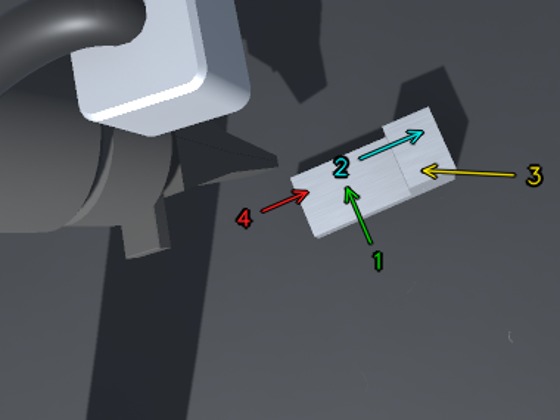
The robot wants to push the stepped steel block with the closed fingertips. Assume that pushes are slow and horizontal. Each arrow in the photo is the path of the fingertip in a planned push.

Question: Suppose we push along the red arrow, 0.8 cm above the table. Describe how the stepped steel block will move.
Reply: It slides along with almost no turn.
